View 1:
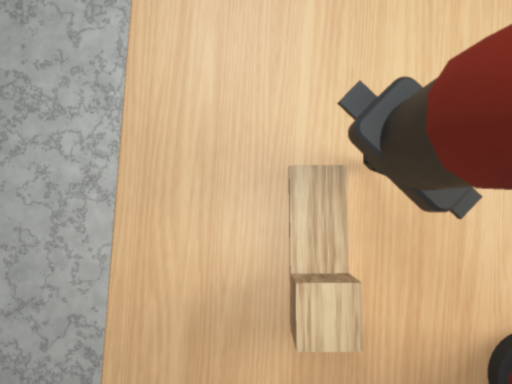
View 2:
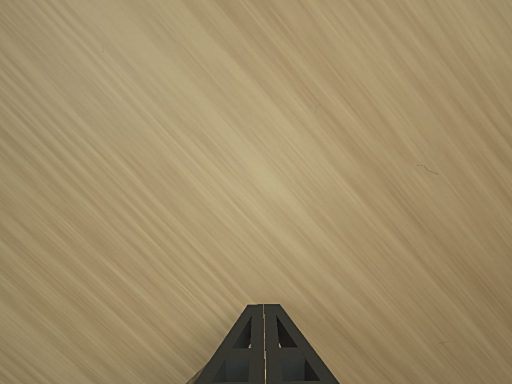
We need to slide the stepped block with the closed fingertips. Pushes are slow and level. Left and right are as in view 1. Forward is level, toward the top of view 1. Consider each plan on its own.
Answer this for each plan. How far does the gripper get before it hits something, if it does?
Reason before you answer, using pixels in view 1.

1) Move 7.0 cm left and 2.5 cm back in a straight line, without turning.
Path of the gripper's tip: [368, 164] to [300, 188]
Height above the table: 0.5 cm to 0.5 cm
After 1.8 cm, a finger hits the stepped block at [346, 166].
Answer: About 1.8 cm

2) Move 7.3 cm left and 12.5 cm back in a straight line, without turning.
Path of the gripper's tip: [368, 164] to [298, 286]
Height above the table: 0.5 cm to 0.5 cm
After 3.3 cm, a finger hits the stepped block at [347, 189].
Answer: About 3.3 cm

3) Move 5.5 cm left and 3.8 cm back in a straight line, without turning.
Path of the gripper's tip: [368, 164] to [314, 201]
Height above the table: 0.5 cm to 0.4 cm
After 1.9 cm, a finger hits the stepped block at [347, 171].
Answer: About 1.9 cm
